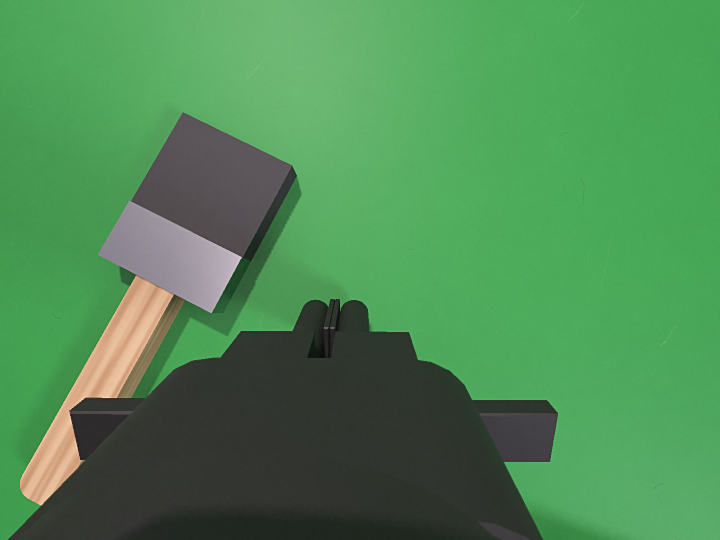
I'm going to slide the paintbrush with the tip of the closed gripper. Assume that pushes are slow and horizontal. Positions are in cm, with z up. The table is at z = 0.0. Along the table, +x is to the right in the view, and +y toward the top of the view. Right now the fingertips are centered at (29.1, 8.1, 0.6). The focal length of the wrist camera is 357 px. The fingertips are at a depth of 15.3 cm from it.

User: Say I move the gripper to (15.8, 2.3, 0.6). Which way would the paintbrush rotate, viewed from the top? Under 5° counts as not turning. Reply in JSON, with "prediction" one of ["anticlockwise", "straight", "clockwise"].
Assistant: {"prediction": "clockwise"}

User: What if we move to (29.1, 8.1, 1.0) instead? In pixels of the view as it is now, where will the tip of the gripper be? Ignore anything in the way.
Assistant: (334, 318)

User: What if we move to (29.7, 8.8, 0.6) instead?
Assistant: (347, 303)

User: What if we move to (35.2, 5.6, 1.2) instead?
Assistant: (482, 382)
